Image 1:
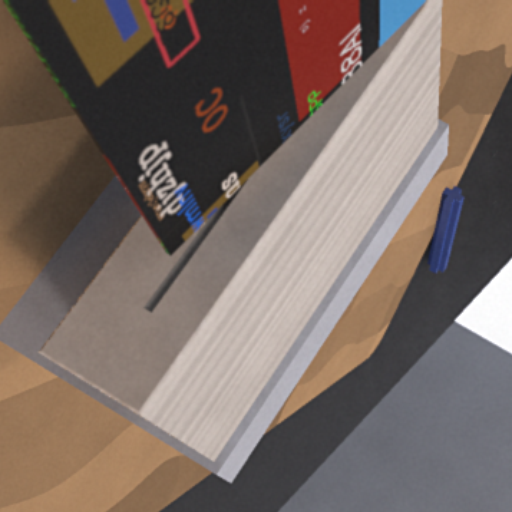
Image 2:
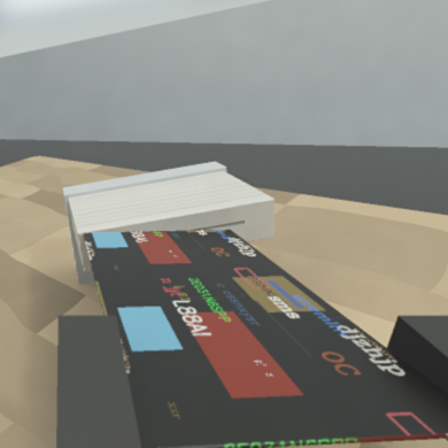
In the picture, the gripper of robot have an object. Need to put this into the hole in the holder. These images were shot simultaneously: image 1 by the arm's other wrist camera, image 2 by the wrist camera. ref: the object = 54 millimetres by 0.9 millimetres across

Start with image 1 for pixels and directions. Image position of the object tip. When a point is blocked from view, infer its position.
[311, 111]

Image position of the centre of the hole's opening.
[266, 146]

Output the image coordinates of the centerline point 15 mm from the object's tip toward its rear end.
[302, 45]

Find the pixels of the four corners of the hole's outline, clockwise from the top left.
[365, 3], [372, 7], [156, 305], [148, 301]

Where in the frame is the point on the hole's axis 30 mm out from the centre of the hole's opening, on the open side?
[216, 2]

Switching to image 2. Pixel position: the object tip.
[156, 232]

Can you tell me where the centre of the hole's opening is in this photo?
[173, 234]

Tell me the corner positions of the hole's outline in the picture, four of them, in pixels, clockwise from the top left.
[103, 245], [241, 220], [241, 223], [104, 248]

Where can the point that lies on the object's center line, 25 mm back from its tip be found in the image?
[180, 262]

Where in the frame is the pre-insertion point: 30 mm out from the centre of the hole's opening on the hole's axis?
[207, 275]

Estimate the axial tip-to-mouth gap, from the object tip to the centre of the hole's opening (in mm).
2.3

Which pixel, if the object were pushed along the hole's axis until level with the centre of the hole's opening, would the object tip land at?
[155, 229]

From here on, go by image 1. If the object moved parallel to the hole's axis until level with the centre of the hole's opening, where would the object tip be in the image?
[313, 120]

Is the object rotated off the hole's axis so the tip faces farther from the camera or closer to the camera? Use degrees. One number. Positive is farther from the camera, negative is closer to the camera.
1

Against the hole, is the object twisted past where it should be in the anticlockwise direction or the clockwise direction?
clockwise

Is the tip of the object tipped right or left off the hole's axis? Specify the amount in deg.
2° left

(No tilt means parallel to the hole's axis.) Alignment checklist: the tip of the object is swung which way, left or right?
left

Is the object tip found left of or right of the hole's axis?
Right

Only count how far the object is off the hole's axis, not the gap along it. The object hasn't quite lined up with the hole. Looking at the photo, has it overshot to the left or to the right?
It has overshot to the right.

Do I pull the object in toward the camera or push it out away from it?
Pull it in toward the camera, 2.0 mm.

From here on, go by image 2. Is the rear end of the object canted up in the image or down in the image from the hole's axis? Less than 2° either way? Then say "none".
Up

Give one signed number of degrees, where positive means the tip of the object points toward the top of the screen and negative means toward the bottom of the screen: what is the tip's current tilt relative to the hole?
-2
